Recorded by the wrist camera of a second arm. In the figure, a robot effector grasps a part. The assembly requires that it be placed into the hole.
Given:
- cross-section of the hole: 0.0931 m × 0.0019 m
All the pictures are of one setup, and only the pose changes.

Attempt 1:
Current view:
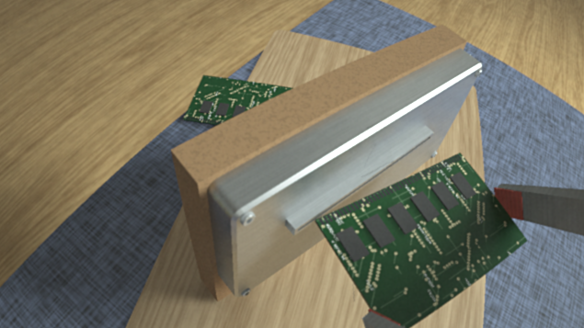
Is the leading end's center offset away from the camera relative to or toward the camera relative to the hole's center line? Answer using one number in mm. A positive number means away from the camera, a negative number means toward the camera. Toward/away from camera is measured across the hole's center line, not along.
6.6
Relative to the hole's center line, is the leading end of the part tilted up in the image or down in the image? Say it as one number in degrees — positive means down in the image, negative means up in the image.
-9
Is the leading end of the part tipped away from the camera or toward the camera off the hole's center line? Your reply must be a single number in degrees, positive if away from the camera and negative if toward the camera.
5
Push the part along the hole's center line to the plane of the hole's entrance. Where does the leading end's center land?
[384, 170]

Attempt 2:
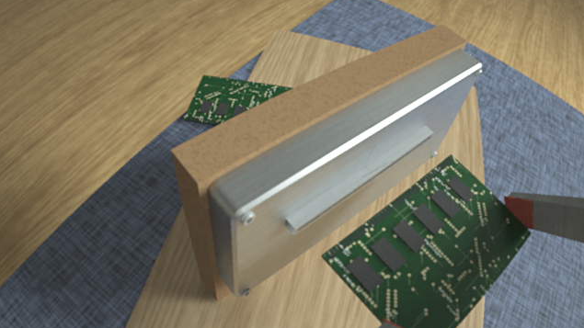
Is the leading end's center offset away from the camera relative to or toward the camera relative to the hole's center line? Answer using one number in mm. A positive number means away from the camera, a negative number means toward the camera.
0.0
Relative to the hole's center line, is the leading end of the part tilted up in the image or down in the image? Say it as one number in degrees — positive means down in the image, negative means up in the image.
0
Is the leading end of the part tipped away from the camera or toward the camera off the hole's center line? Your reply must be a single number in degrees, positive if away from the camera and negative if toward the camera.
0
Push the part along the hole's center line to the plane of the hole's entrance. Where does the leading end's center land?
[374, 177]

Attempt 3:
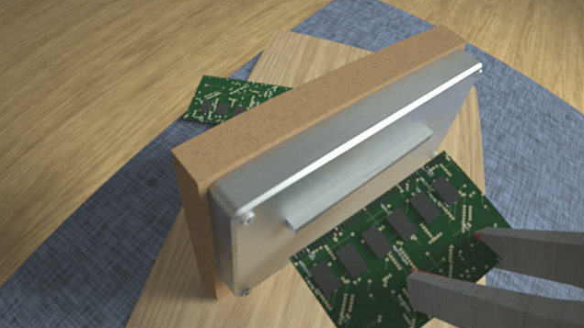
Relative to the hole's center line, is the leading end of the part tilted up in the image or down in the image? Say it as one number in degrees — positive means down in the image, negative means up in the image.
-6
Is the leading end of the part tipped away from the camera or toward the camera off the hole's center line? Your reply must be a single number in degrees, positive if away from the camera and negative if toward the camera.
3
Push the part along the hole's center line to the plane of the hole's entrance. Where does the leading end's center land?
[361, 191]

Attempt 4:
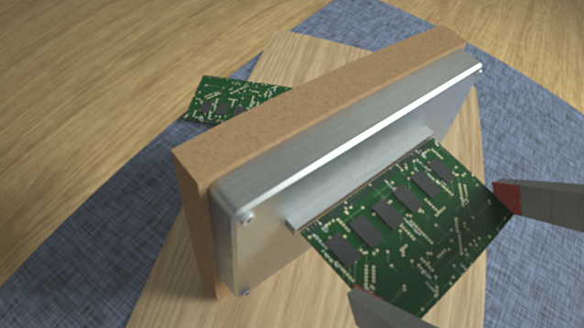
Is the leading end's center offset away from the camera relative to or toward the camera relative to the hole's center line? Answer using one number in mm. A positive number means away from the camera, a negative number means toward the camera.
0.0
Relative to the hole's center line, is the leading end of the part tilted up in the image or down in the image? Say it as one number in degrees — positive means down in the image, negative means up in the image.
0
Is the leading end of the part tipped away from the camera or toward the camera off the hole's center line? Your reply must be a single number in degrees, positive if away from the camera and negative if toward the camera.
0
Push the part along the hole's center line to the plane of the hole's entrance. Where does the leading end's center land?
[374, 177]
